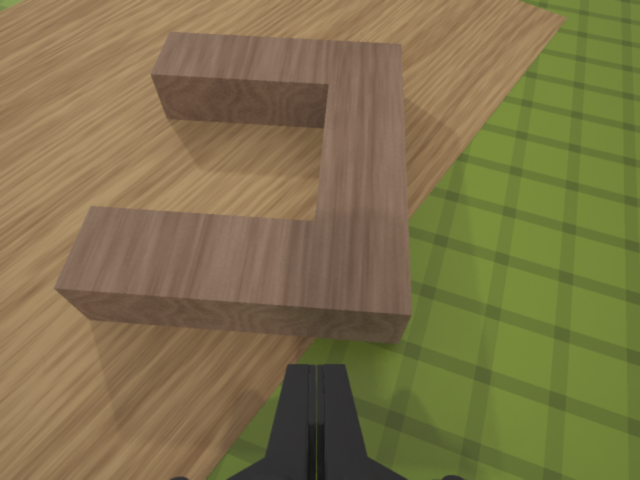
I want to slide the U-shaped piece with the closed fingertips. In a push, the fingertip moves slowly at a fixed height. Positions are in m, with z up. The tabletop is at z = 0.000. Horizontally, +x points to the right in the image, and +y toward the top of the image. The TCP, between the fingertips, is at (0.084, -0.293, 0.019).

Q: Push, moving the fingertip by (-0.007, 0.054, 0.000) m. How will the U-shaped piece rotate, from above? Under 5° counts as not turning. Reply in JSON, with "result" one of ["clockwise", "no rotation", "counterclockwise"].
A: {"result": "no rotation"}

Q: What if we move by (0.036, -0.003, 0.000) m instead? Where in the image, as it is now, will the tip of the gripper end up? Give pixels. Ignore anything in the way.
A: (456, 404)

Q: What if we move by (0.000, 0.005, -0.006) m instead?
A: (316, 380)
